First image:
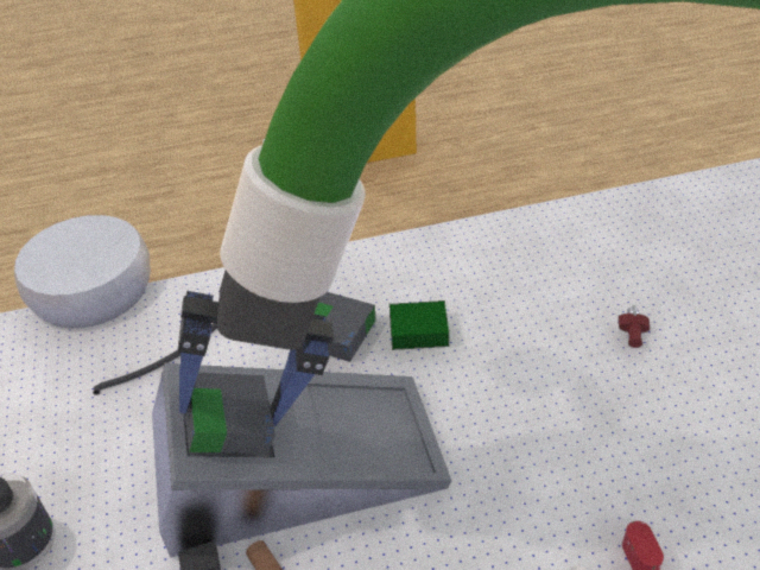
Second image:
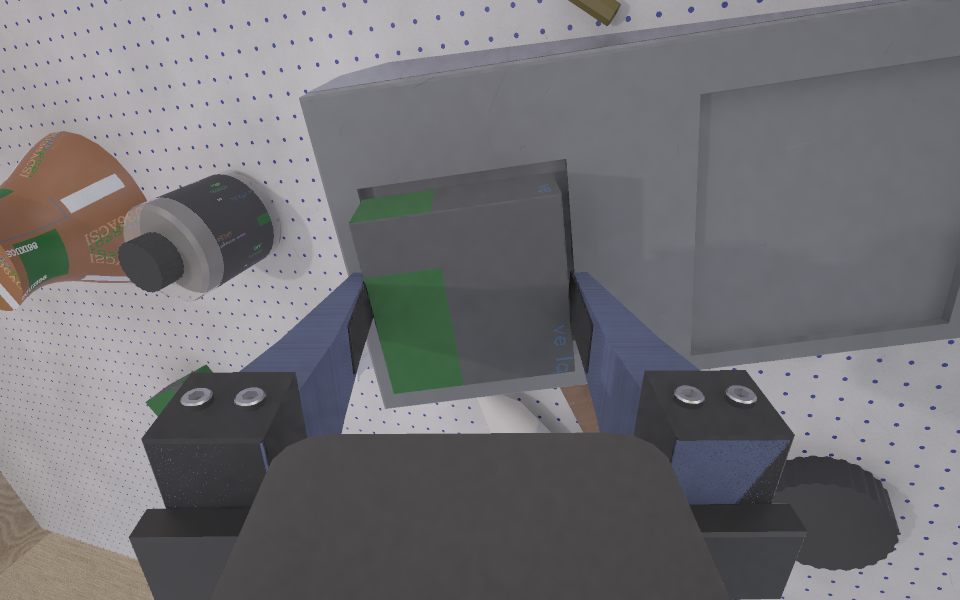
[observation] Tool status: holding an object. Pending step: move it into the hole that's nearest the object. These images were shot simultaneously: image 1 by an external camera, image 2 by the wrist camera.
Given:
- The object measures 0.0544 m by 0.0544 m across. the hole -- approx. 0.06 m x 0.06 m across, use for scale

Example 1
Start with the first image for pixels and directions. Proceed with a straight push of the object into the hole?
Yes. It's lined up and straight, so push it straight in.

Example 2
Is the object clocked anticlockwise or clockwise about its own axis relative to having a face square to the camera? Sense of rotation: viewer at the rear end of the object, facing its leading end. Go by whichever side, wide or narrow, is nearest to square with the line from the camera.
Anticlockwise

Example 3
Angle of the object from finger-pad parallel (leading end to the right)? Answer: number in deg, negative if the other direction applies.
0.0

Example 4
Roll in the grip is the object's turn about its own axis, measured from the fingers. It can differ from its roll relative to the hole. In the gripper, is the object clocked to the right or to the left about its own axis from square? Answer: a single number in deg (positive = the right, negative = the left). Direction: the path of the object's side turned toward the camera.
8.4

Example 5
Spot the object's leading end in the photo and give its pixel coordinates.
(224, 421)

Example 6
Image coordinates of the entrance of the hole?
(227, 422)

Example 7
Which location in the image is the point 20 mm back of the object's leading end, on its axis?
(231, 402)

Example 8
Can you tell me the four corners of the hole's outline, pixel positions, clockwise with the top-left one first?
(180, 389), (262, 392), (275, 457), (187, 456)

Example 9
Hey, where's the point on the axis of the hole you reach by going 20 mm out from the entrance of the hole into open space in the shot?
(233, 403)

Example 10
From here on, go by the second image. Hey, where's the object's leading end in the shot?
(470, 272)

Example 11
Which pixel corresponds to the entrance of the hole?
(475, 269)

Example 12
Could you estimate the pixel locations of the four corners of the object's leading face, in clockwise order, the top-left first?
(361, 199), (551, 172), (565, 336), (401, 357)

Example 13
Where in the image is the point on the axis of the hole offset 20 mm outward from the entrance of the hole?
(476, 299)

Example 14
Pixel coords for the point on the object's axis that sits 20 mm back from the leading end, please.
(470, 302)

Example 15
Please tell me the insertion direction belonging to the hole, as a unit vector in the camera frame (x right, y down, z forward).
[-0.02, -0.46, 0.89]

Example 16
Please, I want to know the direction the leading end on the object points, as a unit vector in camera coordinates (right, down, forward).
[-0.02, -0.46, 0.89]

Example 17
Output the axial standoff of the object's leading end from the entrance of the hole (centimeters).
0.1 cm

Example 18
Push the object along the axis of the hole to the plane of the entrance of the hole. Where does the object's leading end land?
(470, 270)

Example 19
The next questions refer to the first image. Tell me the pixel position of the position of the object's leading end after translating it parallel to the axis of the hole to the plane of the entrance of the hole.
(224, 422)
